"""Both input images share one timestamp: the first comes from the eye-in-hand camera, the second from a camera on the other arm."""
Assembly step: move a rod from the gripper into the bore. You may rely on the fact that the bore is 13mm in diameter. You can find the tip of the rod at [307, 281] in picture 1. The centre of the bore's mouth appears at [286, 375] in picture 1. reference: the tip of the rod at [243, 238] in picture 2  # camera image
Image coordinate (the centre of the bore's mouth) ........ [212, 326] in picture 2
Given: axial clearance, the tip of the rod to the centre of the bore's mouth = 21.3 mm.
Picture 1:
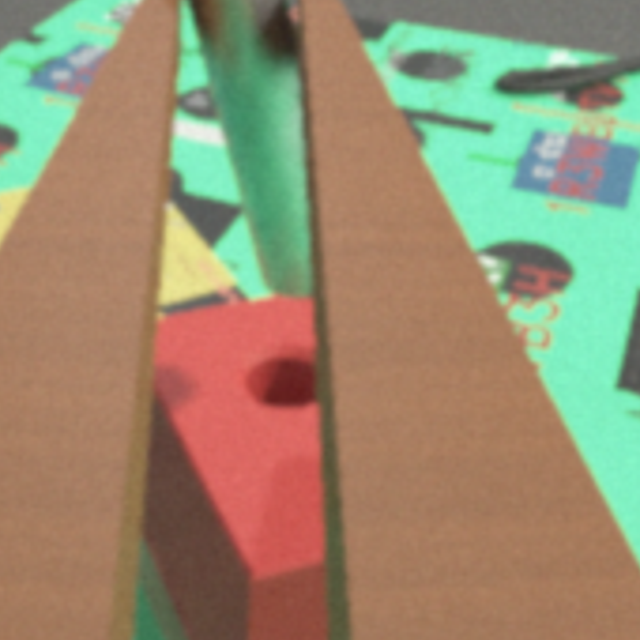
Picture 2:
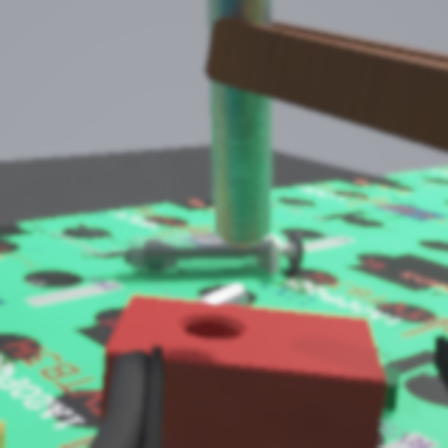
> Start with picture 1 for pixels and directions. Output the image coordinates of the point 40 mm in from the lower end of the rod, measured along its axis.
[244, 29]
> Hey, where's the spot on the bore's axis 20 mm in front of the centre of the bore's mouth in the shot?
[290, 271]
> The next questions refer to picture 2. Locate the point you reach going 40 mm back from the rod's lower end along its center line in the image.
[240, 61]
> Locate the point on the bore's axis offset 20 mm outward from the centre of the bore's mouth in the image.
[219, 242]
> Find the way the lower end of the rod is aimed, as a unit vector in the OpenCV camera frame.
[0.04, 0.89, 0.46]
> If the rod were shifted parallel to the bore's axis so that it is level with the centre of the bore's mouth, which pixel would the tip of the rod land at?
[234, 327]
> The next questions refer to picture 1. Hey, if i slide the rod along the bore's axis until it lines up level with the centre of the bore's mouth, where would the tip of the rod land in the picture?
[301, 394]
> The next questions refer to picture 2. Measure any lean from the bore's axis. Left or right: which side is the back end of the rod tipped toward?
Left
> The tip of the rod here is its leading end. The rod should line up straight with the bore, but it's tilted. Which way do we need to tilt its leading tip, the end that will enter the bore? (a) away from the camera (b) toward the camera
b
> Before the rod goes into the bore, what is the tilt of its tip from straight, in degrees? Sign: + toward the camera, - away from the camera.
-13°
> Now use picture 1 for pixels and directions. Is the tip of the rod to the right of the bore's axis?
yes
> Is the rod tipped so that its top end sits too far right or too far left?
left
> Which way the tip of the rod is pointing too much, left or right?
It points too much to the right.
